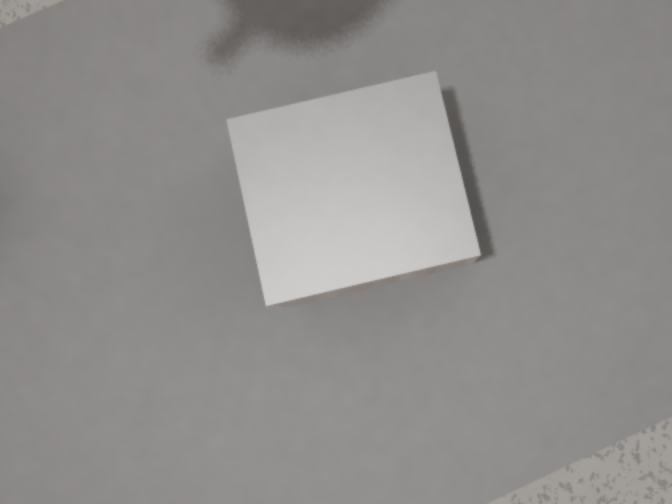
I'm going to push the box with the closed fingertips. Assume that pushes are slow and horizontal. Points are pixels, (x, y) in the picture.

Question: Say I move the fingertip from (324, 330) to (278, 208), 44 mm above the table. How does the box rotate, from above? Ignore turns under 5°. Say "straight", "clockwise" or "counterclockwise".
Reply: clockwise
